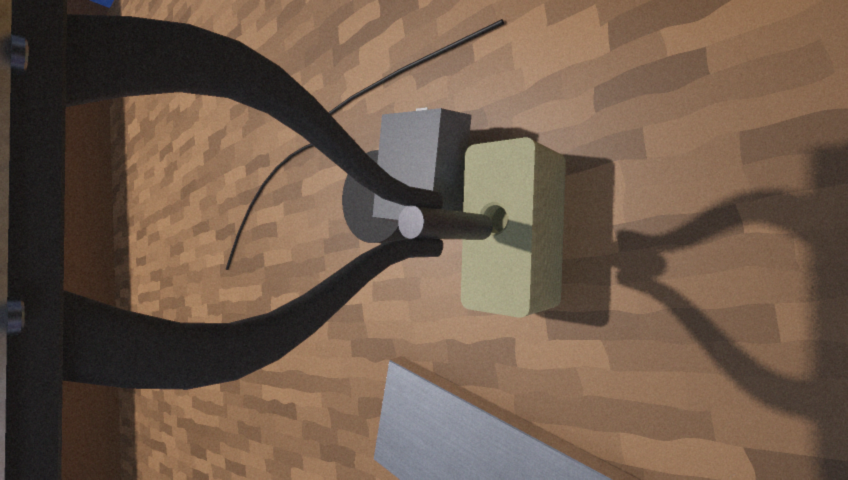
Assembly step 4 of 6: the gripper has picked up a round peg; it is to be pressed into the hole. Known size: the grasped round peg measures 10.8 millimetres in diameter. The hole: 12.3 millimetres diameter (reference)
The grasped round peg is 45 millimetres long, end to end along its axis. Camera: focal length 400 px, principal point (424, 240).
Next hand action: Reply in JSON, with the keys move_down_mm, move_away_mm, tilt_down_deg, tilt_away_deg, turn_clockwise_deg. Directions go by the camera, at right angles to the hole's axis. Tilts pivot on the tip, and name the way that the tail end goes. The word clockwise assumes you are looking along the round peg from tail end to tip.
{"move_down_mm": -4.0, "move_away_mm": -0.2, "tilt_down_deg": 0, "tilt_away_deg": 0, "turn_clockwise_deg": 0}
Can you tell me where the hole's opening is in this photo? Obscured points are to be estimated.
(493, 218)
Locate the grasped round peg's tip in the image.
(481, 227)
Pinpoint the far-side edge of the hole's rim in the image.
(481, 217)
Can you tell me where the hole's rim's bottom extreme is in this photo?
(491, 232)
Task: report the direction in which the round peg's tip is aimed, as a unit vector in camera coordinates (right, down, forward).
[0.63, 0.01, 0.78]
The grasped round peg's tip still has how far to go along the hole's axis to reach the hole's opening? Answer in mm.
9.2 mm
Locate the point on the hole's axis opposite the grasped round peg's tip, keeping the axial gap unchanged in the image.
(482, 217)
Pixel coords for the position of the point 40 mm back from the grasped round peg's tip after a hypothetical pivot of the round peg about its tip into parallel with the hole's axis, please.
(420, 222)
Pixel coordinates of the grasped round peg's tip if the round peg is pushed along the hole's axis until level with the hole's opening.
(492, 227)
